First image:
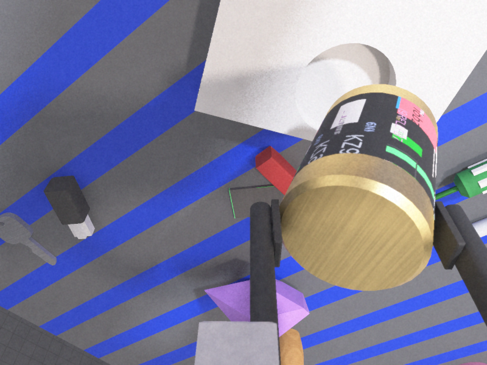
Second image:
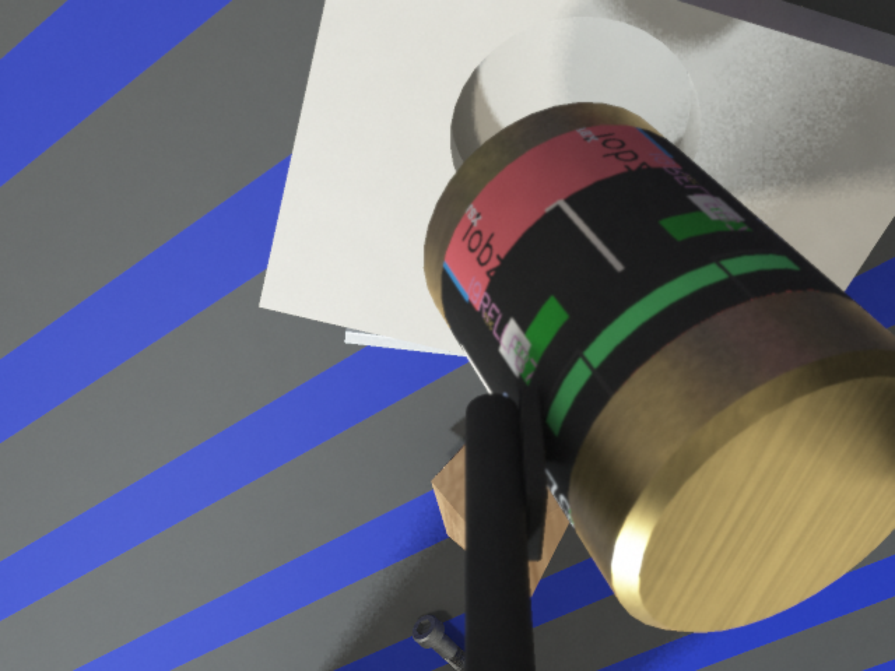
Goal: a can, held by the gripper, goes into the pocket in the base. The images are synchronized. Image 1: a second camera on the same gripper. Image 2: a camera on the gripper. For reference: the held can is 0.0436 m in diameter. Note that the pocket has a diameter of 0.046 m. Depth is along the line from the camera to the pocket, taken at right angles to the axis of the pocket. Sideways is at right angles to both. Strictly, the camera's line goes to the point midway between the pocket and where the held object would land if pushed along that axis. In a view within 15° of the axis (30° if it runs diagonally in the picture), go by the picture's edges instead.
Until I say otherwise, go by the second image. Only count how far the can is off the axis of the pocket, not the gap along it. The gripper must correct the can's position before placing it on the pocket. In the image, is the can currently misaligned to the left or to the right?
To the left
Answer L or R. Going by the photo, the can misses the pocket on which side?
L
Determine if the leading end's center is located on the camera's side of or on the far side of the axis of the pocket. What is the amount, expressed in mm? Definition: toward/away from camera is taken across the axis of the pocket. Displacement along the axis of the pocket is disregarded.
Camera's side, 3.2 mm
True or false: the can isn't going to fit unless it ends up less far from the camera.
False
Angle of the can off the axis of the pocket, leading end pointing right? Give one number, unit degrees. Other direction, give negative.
-21
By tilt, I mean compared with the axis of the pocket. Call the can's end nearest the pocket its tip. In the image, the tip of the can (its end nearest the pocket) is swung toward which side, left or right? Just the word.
left
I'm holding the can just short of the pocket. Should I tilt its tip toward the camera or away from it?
Away from the camera.
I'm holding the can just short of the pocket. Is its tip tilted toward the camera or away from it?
Toward the camera.
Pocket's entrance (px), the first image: [345, 92]
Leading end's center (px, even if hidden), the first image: [377, 133]
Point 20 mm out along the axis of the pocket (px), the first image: [354, 113]
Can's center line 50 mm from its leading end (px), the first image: [356, 211]
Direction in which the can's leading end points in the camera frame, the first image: [0.38, -0.57, 0.73]
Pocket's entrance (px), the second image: [574, 139]
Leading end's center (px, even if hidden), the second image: [548, 225]
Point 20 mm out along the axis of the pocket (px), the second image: [584, 194]
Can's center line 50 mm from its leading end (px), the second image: [724, 433]
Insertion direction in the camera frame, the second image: [0.01, -0.63, 0.78]
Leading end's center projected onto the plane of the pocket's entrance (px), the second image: [536, 129]
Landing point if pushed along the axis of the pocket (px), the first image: [359, 96]
